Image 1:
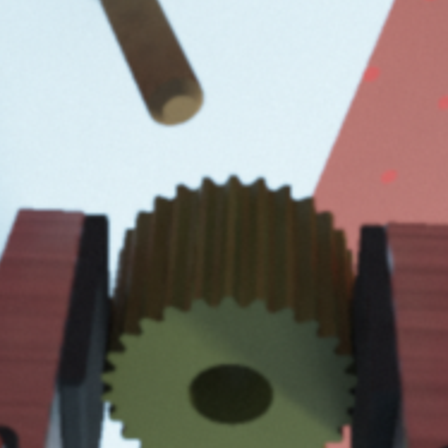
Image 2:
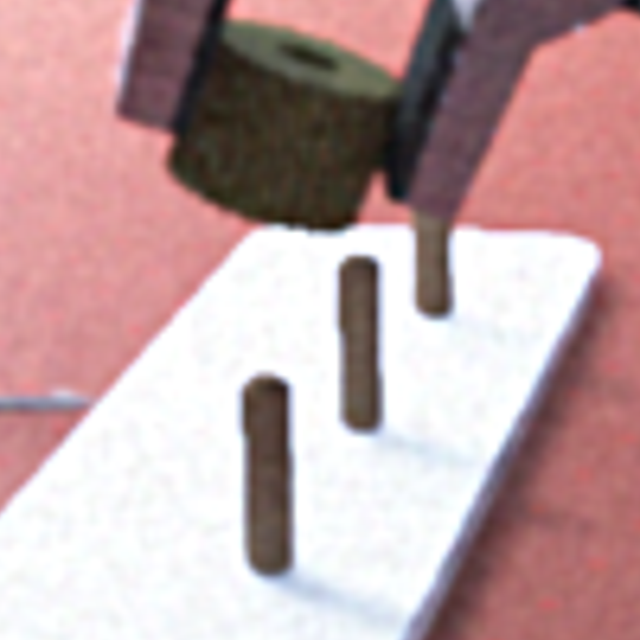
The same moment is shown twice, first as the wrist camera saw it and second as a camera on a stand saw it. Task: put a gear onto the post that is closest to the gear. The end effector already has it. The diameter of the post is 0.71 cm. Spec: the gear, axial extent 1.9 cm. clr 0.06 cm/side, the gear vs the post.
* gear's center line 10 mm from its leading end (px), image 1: (232, 332)
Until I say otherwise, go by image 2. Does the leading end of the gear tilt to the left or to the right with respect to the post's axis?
left
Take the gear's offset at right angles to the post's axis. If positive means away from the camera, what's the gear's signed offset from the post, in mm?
+5 mm
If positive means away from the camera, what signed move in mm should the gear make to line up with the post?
-5 mm
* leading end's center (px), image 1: (235, 266)
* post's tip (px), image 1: (179, 110)
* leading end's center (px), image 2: (260, 195)
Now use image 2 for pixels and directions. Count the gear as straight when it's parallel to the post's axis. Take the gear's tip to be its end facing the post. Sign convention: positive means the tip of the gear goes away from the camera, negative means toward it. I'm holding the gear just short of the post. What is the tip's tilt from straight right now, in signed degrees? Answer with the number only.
3
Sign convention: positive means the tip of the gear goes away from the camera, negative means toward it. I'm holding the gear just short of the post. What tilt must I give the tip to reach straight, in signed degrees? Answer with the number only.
-3
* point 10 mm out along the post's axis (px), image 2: (263, 296)
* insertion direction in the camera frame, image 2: [0.01, 0.96, 0.30]
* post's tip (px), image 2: (265, 374)
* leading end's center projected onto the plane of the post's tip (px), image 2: (264, 361)
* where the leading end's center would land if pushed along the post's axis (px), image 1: (178, 142)
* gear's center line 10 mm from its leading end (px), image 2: (285, 121)
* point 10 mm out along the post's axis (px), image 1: (205, 164)
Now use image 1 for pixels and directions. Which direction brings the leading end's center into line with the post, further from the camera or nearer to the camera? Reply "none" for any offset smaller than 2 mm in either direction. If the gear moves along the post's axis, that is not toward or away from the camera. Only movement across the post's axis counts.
nearer
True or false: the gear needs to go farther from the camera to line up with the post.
False
